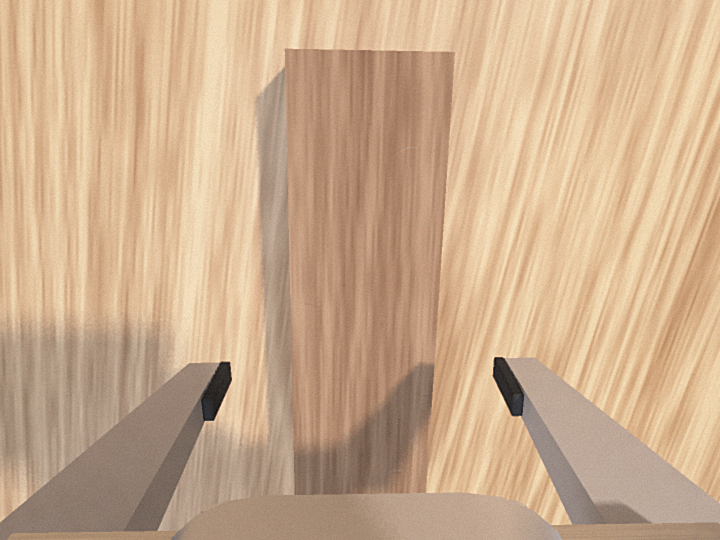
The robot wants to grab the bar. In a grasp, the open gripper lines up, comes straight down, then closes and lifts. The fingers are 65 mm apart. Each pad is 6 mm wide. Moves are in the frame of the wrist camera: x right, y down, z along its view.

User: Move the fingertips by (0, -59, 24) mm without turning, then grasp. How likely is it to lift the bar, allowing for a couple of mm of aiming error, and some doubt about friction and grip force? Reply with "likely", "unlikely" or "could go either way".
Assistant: likely

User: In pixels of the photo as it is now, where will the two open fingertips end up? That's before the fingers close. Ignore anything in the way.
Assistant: (251, 155) and (473, 151)
